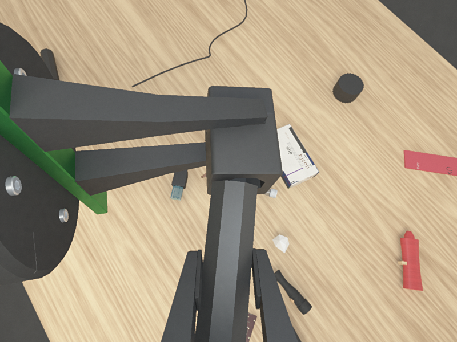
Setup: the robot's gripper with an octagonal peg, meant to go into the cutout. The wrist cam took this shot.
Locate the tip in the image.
(234, 185)
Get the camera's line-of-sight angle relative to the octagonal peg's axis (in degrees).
79
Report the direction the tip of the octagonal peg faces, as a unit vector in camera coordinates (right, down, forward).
[0.10, -0.97, 0.23]
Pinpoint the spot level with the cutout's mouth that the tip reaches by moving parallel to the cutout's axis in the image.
(234, 180)
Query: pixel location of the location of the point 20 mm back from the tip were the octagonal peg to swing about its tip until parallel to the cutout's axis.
(238, 247)
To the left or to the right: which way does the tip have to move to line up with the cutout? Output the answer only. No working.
right
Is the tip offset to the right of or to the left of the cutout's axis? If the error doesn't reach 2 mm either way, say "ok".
left
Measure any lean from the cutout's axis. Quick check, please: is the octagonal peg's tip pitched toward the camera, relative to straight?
Yes
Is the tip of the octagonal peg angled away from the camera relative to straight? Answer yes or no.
no
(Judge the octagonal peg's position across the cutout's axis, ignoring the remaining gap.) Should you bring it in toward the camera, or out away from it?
Out away from it
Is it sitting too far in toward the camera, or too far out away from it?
Too far in toward the camera
